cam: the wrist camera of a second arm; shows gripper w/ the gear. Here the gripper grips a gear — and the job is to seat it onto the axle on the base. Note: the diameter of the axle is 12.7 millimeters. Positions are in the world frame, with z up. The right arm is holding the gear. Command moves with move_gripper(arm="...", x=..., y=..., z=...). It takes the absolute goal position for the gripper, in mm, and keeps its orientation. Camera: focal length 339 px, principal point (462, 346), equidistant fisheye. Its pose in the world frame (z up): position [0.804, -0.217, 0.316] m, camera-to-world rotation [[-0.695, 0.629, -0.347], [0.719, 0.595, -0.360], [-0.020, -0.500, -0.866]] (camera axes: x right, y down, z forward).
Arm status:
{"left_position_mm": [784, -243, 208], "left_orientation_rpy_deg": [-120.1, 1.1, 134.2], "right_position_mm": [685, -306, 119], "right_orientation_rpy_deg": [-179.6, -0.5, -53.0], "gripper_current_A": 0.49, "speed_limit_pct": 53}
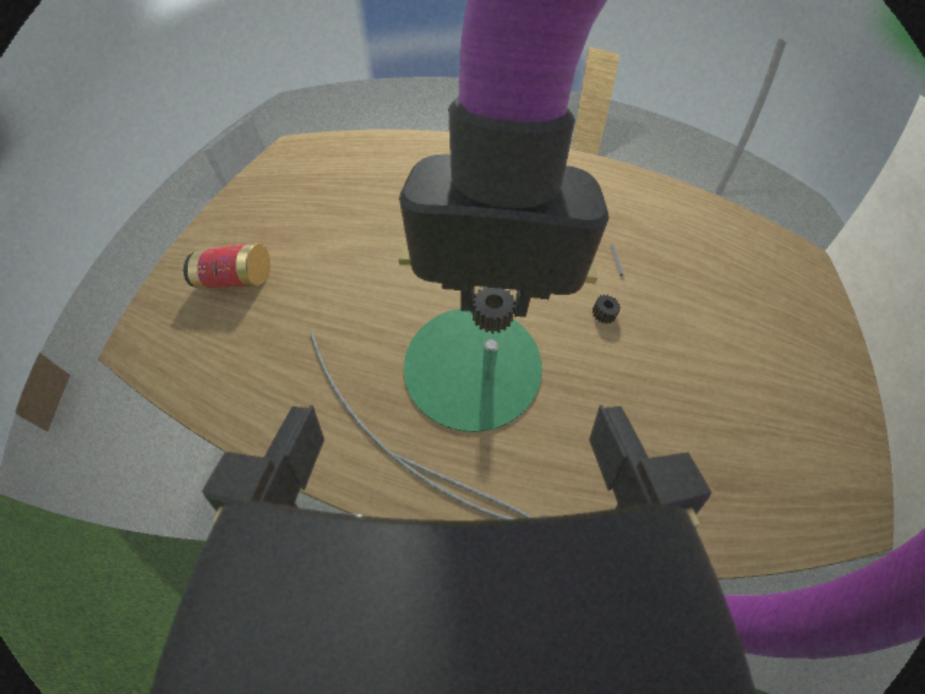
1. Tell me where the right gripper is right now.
[685, -306, 119]
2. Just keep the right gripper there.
move_gripper(arm="right", x=685, y=-306, z=119)
